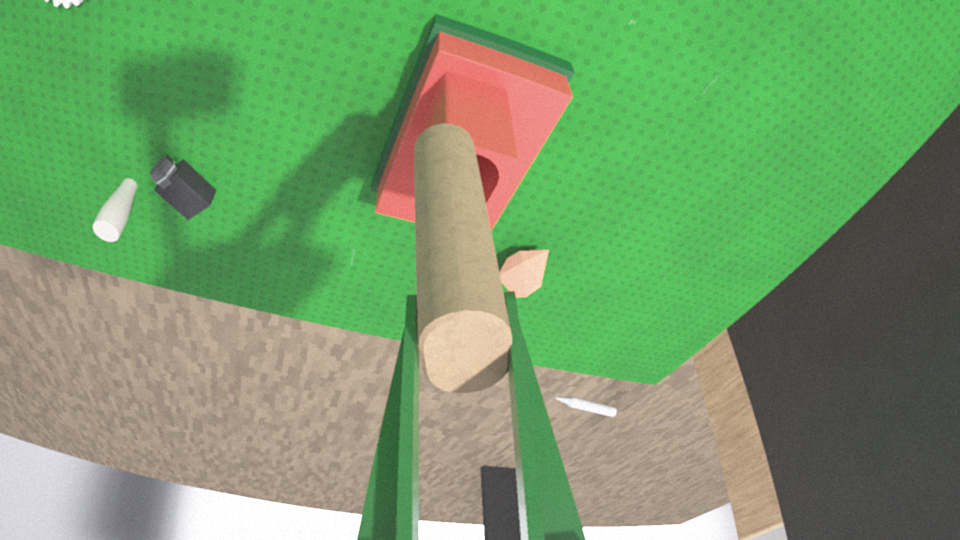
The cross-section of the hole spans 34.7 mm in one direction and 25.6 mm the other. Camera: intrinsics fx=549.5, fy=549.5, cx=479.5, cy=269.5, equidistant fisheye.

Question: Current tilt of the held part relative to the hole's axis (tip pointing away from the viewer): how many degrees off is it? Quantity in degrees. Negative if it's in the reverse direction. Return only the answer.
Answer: +8
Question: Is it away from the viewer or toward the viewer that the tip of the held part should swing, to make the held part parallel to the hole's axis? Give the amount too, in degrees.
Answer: 8° toward
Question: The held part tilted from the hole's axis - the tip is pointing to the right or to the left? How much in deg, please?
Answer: 3° left
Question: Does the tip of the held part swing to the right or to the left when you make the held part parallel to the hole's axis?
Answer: Right
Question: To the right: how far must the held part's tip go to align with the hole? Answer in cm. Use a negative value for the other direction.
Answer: +0.8
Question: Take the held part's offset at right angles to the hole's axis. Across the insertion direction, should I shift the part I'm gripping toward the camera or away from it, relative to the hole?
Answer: I should shift it away from the camera.
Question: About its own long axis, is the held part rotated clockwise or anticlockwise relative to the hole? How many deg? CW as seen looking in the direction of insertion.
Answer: 23° anticlockwise
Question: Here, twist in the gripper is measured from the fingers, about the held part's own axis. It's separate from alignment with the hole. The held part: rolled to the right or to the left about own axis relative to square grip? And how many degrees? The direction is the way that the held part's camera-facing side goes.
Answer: 1° left
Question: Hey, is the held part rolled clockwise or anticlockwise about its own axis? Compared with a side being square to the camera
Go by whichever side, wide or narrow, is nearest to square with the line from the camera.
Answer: Clockwise
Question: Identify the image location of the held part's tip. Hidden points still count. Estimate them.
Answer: (444, 159)
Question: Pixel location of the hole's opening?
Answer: (464, 185)
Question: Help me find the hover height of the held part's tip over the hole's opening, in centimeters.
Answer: 0.8
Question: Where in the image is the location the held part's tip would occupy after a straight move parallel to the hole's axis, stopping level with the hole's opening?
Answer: (444, 146)
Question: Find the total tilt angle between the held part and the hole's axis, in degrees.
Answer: 9
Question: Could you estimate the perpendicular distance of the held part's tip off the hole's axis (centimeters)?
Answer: 2.2
